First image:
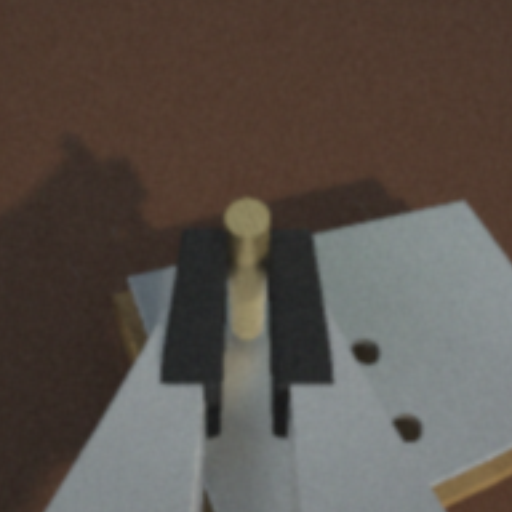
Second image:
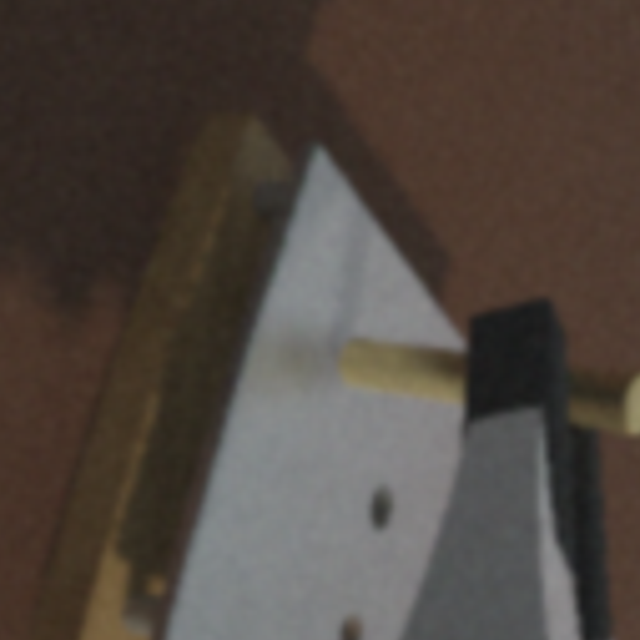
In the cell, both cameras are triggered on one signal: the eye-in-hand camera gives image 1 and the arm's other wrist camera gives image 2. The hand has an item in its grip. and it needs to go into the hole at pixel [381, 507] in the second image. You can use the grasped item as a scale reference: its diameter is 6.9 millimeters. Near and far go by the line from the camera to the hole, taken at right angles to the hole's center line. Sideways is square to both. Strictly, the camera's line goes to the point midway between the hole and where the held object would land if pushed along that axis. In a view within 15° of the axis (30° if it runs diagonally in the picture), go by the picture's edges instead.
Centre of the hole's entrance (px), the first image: (365, 351)
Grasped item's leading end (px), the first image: (247, 324)
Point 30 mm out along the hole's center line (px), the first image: (408, 268)
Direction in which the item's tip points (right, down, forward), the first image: [0.00, 0.46, 0.89]
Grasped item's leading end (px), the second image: (355, 362)
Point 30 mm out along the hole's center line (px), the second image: (571, 530)
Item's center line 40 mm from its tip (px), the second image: (610, 399)
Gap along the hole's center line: 3 mm
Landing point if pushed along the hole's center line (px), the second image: (338, 360)
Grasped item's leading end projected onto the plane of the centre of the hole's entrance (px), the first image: (245, 331)

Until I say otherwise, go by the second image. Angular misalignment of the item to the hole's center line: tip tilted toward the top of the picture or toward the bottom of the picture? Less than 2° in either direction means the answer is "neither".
Up

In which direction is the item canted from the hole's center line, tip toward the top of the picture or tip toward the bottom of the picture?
Up

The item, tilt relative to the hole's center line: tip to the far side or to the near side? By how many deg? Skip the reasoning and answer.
Far side, 13°

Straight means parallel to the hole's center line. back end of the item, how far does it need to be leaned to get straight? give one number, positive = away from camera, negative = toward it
+13°

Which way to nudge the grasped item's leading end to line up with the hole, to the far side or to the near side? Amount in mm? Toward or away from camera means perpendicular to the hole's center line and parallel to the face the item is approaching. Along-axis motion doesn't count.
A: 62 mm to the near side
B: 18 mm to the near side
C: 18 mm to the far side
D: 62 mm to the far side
C

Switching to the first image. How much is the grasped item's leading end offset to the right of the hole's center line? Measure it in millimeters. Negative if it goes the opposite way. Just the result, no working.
-26

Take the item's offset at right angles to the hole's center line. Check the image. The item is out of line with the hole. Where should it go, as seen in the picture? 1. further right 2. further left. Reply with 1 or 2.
1
